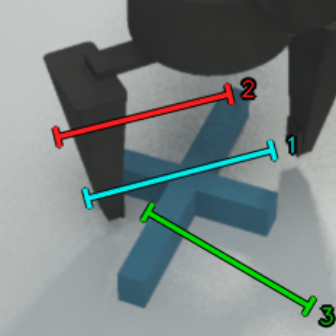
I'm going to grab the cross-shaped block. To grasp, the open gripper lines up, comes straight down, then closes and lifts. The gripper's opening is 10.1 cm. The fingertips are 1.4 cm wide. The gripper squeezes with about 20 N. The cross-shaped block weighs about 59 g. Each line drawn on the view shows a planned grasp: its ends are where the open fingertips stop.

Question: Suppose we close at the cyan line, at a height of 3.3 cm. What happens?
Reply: The fingers miss it, and close on air.
